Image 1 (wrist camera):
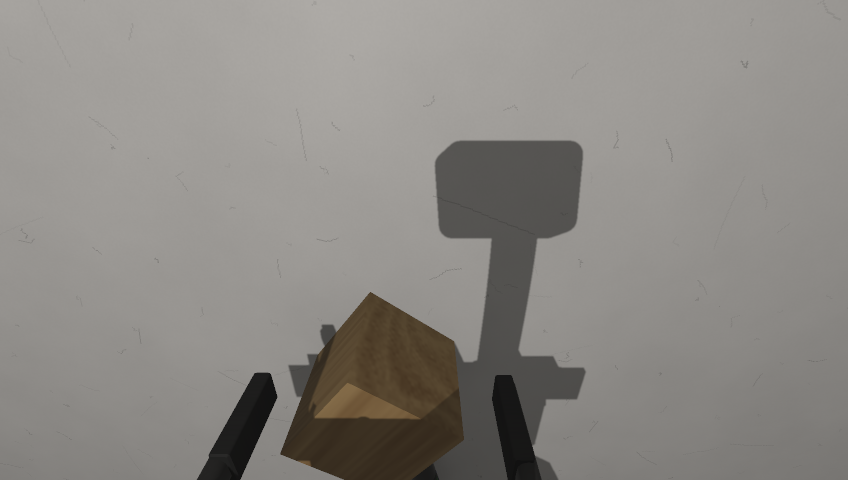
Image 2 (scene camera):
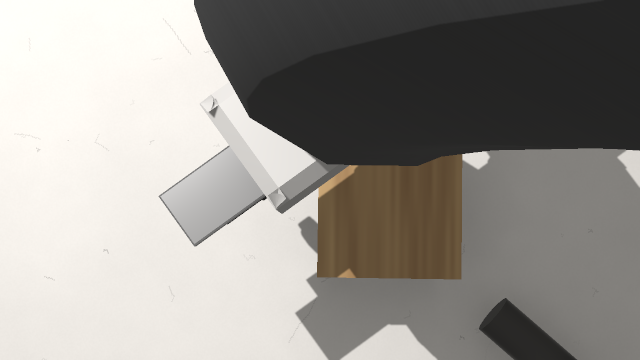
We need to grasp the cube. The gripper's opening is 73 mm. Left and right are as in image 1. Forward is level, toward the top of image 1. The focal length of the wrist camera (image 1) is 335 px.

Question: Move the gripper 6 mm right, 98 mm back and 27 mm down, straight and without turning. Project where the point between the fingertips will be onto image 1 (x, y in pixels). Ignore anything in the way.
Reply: (411, 468)

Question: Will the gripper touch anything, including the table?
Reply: Yes
